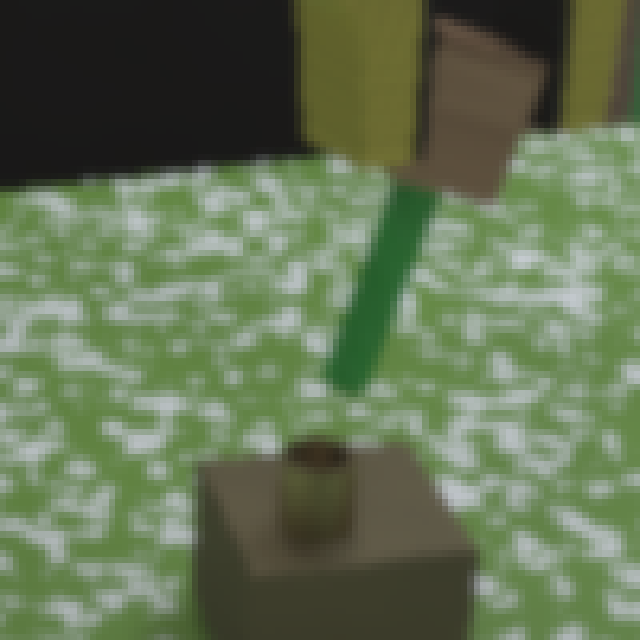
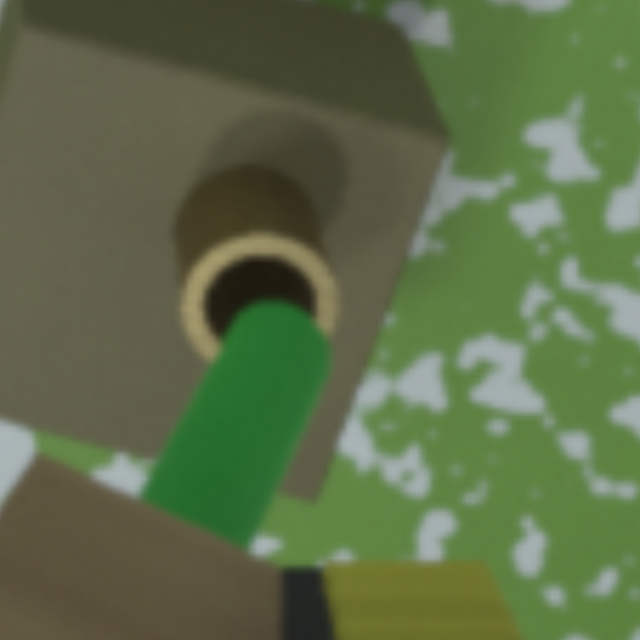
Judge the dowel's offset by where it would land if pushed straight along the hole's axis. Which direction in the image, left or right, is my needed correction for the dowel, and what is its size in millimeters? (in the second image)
Left, 1.1 mm

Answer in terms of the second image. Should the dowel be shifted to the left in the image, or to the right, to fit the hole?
It should be shifted to the left.

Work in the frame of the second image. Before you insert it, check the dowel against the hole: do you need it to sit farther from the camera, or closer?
Farther

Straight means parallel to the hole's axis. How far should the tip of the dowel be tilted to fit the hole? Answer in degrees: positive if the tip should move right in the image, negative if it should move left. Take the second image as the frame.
-19.0°

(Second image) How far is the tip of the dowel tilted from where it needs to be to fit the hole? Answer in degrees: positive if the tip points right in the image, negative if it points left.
+19.0°

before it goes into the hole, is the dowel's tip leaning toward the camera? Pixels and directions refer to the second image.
no

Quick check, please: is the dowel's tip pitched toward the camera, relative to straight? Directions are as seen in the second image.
No

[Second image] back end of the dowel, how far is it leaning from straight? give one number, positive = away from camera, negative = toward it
-4.8°
